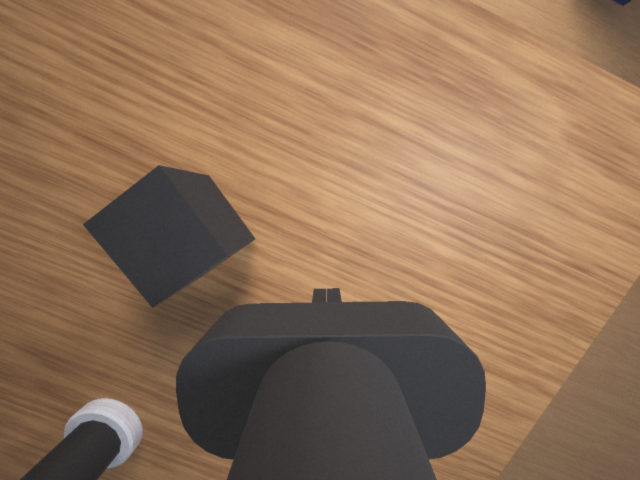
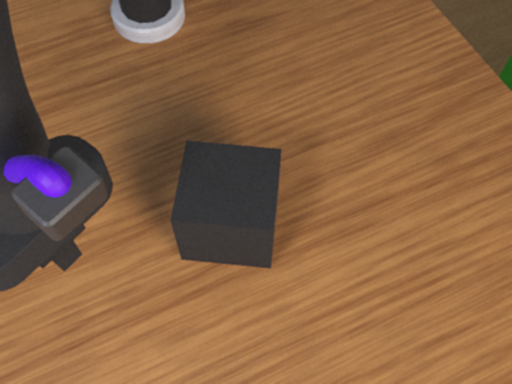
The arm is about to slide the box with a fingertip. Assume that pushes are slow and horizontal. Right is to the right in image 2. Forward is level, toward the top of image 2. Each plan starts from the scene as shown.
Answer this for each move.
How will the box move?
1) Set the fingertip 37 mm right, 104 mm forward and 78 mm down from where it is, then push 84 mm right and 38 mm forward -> It slides, and turns clockwise by about 45° (seen from above).
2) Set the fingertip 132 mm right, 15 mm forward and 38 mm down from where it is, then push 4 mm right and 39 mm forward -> It slides, and turns counterclockwise by about 10° (seen from above).
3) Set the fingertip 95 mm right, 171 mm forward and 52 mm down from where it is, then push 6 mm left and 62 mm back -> It slides, and turns counterclockwise by about 20° (seen from above).
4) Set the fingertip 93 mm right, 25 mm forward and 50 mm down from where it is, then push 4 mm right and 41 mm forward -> It slides, and turns clockwise by about 20° (seen from above).
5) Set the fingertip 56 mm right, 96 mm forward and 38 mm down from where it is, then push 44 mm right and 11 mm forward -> It slides, and turns clockwise by about 25° (seen from above).
